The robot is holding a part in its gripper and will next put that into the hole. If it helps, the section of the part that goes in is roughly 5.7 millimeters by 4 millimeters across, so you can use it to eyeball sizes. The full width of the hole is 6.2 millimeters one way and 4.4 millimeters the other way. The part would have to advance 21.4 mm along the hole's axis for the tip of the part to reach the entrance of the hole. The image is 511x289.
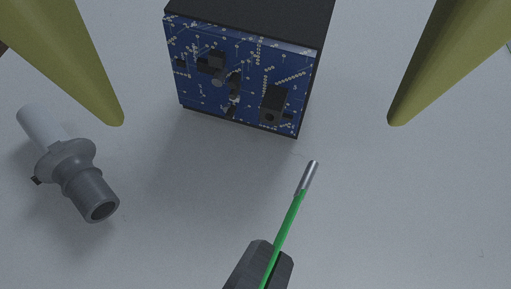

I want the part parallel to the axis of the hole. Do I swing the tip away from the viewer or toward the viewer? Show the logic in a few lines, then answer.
Tip at [313, 163]
30 mm back along its center line: [286, 225]
If it were straight, that would be at [297, 227]
The difference has a component of 2.3 px away from the viewer
At about 0.94 px/mm, that's 2.3 / 0.94 = 2.4 mm
Its tail end leans asin(2.4 / 30) = 5° that way, so its tip points toward the viewer
So: away
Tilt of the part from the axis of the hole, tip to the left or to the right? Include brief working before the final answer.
Tip at [313, 163]
30 mm back along its center line: [286, 225]
If it were straight, that would be at [297, 227]
The difference has a component of 11.0 px to the left
At about 2.59 px/mm, that's 11.0 / 2.59 = 4.2 mm
Its tail end leans asin(4.2 / 30) = 8° that way, so its tip points to the right
So: right
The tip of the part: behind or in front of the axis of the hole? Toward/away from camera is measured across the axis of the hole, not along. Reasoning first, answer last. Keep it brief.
Tip at [313, 163], hole at [269, 117]
Gap along the axis ≈ 21.4 mm
Pushed straight in, it lands at [323, 124]
Its miss has a component of 9.0 px toward the viewer
Scale that way ≈ 1.27 px/mm
Offset = 9.0 / 1.27 = 7.1 mm
So: in front
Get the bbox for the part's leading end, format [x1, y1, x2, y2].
[308, 159, 319, 166]
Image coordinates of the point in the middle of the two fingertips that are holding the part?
[274, 248]
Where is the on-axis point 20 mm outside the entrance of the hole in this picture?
[257, 151]
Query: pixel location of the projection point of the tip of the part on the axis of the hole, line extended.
[256, 153]
